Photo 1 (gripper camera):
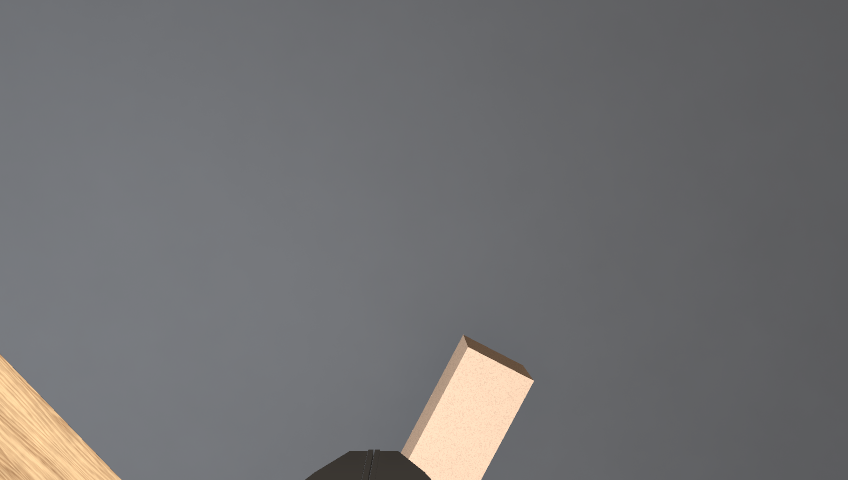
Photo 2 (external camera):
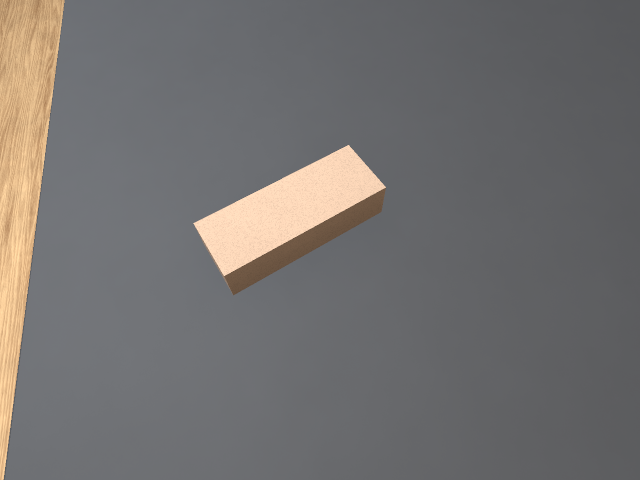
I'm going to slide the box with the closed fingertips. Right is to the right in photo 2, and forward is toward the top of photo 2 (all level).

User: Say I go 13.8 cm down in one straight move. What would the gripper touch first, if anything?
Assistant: Nothing
